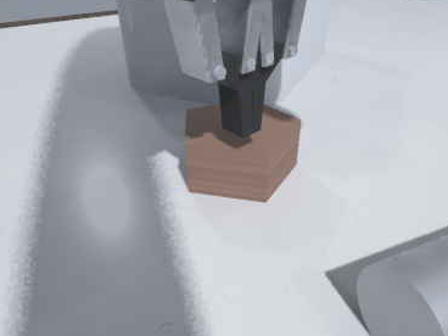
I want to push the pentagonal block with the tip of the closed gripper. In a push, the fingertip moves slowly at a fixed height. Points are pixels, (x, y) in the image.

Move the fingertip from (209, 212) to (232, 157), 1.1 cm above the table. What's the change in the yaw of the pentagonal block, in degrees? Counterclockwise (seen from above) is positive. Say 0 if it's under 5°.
0
